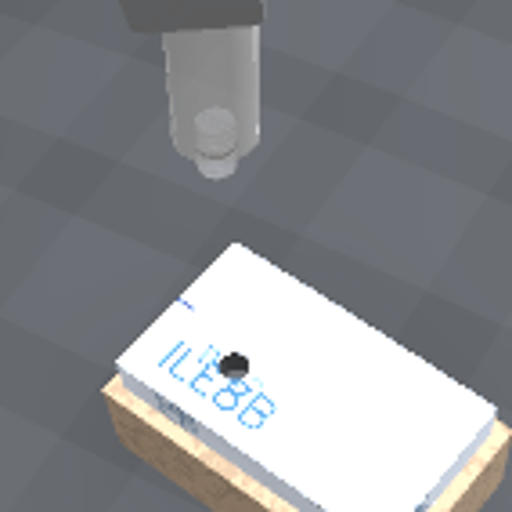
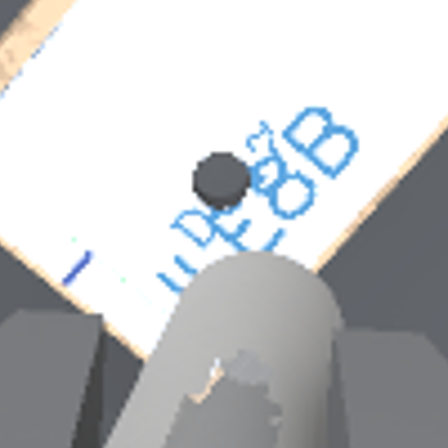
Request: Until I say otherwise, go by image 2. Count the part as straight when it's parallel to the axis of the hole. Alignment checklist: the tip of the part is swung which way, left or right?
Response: right
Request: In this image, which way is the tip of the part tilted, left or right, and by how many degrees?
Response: Right, 6 degrees
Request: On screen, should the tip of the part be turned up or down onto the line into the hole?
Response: up
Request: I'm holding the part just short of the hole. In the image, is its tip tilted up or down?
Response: Down
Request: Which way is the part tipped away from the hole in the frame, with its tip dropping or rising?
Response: dropping
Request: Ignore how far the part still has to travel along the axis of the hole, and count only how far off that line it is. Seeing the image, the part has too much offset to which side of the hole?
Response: The right
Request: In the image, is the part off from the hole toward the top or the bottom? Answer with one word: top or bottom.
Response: top
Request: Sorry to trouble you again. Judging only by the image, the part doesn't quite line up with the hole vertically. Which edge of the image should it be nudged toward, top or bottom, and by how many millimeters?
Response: Bottom, 2.3 mm
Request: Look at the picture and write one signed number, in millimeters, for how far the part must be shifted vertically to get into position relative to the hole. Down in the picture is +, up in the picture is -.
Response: +2.3 mm
